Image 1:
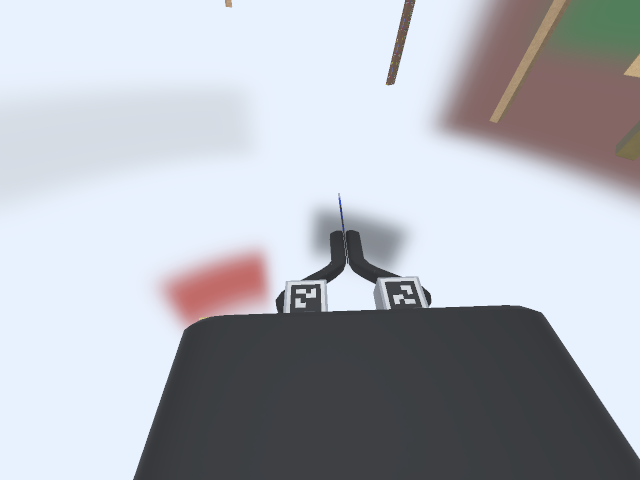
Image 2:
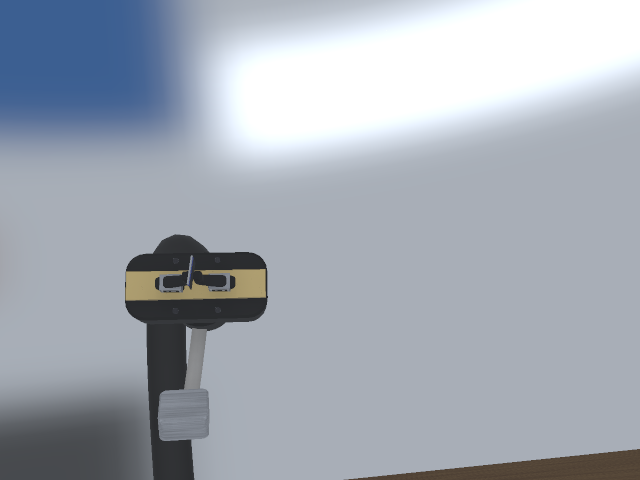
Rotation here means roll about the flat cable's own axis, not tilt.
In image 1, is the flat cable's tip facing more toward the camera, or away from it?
Away
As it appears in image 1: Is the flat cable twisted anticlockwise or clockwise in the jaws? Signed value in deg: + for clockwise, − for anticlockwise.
-8
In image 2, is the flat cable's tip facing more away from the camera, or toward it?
Toward
